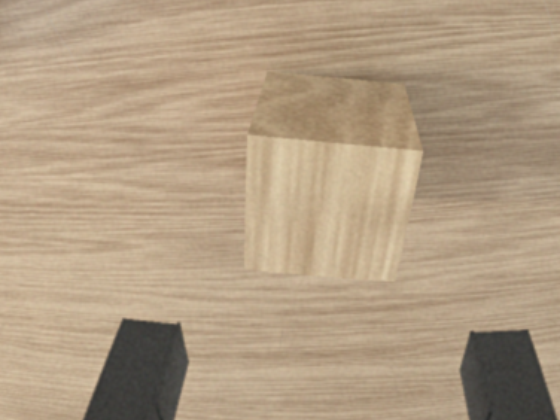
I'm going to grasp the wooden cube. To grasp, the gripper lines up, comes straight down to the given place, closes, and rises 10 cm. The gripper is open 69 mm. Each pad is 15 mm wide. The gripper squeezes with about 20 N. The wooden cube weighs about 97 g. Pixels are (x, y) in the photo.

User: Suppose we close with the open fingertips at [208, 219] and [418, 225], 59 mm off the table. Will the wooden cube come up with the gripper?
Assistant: No
